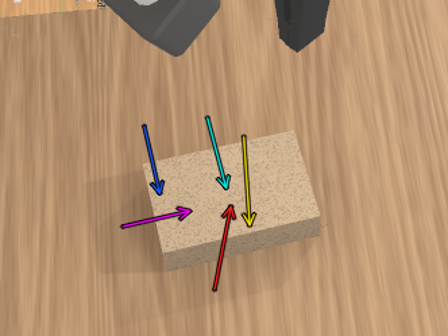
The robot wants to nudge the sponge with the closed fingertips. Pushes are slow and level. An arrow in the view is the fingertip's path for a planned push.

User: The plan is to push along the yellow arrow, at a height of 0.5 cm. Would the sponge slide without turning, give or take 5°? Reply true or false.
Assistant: false
